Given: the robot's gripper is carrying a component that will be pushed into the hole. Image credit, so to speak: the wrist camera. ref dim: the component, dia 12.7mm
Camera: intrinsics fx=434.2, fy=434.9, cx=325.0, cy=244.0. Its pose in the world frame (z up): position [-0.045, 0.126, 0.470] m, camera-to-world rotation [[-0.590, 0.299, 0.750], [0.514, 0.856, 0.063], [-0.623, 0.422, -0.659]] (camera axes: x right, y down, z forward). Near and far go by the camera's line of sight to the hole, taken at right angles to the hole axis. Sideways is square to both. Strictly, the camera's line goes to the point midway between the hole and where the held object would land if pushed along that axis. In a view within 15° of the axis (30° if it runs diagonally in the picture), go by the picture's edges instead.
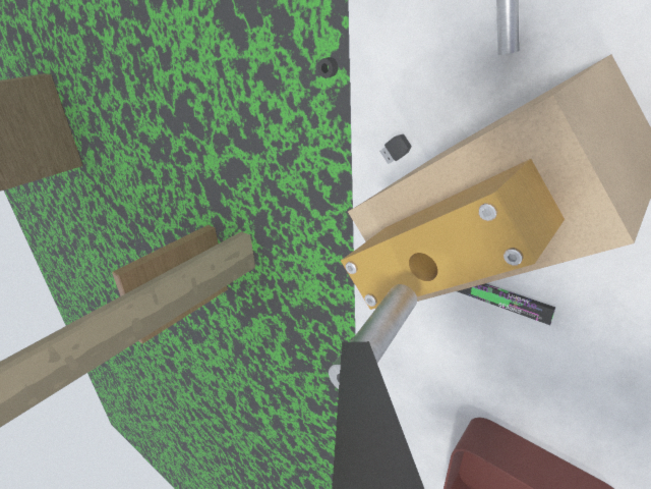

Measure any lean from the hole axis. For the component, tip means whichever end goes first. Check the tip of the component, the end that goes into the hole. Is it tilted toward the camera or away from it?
Away from it

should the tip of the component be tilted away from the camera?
no

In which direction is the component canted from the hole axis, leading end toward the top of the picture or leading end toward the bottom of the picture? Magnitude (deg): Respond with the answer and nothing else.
6° up

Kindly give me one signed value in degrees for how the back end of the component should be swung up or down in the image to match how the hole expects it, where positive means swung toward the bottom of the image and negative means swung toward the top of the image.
-6°

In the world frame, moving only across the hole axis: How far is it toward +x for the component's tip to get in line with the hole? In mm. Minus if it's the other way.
-4

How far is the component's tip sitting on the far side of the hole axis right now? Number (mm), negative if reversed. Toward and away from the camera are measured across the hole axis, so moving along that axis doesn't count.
+6

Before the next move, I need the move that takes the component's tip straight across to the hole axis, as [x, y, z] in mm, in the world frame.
[-4.4, -5.1, 0.0]

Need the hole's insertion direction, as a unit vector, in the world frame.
[0.00, 0.00, -1.00]

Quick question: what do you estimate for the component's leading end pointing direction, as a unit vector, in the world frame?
[0.13, -0.07, -0.99]

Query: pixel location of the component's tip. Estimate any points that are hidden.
x=403, y=296

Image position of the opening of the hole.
x=422, y=267

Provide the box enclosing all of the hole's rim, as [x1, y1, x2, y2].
[408, 252, 437, 281]

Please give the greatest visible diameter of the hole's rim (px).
33

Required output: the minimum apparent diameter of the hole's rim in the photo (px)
24

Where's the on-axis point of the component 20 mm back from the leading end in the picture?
x=384, y=323

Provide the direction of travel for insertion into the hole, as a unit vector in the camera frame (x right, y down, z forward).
[0.62, -0.42, 0.66]

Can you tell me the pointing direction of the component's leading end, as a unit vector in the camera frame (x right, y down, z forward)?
[0.51, -0.44, 0.74]

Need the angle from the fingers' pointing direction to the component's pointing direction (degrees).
32

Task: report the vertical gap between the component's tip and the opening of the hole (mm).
16

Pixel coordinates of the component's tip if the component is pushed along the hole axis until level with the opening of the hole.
x=421, y=279

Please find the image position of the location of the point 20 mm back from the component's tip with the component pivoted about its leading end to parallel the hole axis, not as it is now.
x=378, y=321
